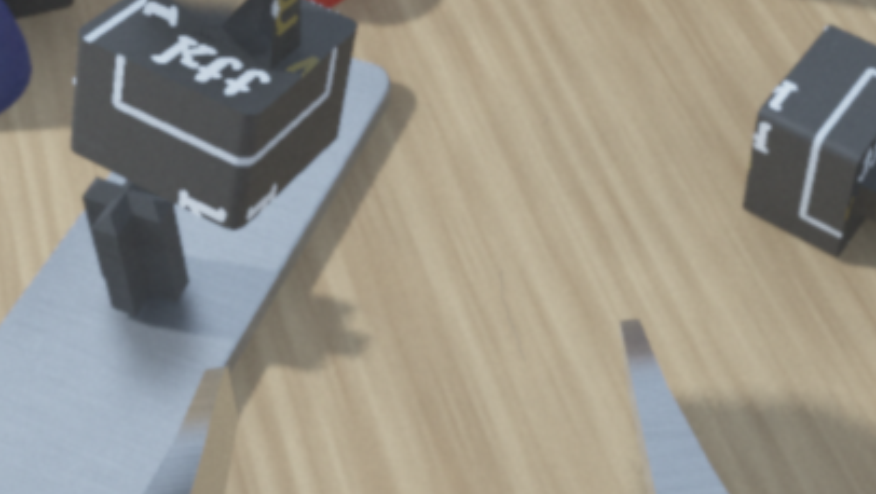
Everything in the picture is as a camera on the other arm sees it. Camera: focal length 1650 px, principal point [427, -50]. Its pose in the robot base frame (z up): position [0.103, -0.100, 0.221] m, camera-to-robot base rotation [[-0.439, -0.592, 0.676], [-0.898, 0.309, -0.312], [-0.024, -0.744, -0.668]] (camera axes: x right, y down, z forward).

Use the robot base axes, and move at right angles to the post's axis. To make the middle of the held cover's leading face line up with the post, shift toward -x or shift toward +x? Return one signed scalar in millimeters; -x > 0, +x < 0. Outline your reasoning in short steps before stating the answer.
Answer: Move to the right ≈ -12.3 mm, along [-0.19, -0.98, 0.00]
Move away from the viewer ≈ 24.7 mm, along [0.98, -0.19, 0.00]
x: -12.3 × -0.19 + 24.7 × 0.98 = 26.5 mm
Answer: -26.5
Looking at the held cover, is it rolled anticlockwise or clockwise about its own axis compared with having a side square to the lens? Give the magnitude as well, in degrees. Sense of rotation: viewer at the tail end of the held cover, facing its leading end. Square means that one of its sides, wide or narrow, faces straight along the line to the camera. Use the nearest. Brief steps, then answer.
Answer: Across its leading end, its midline runs from [125, 102] to [292, 183]
Square to the camera, that would run from [106, 130] to [307, 153]
So it's rolled about 29° clockwise
Answer: 29° clockwise
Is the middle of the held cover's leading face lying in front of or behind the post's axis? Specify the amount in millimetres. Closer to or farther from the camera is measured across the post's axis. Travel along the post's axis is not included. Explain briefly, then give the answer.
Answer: Leading end at [207, 142], post at [125, 190]
Gap along the axis ≈ 33.9 mm
Pushed straight on, it lands at [234, 301]
Its miss has a component of 132.1 px toward the viewer
Scale that way ≈ 5.35 px/mm
Offset = 132.1 / 5.35 = 24.7 mm
Answer: 24.7 mm in front
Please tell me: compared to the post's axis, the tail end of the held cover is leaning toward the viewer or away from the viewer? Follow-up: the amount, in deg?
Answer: 8° away
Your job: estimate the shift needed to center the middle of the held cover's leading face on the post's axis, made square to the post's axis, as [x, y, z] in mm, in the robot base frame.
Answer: [26.6, 7.4, 0.0]
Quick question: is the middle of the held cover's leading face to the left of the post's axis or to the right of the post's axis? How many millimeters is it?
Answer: 12.3 mm right
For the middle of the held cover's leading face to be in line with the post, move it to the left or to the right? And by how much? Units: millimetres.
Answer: 12.3 mm left
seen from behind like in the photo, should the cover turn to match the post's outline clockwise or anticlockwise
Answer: anticlockwise
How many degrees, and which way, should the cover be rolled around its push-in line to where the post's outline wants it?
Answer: 5° counterclockwise.
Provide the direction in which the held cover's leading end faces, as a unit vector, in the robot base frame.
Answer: [-0.09, 0.26, -0.96]
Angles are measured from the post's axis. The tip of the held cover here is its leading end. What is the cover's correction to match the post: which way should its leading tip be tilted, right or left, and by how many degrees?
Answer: Right, 14 degrees
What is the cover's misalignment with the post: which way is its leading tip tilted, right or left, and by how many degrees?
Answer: Left, 14 degrees
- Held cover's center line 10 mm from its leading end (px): [215, 78]
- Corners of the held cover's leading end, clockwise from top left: [63, 150], [181, 59], [343, 134], [236, 236]
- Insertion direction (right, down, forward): [0.02, 0.74, 0.67]
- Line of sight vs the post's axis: 41°
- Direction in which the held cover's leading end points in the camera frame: [-0.17, 0.85, 0.50]
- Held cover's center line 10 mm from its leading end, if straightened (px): [198, 88]
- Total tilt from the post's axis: 16°
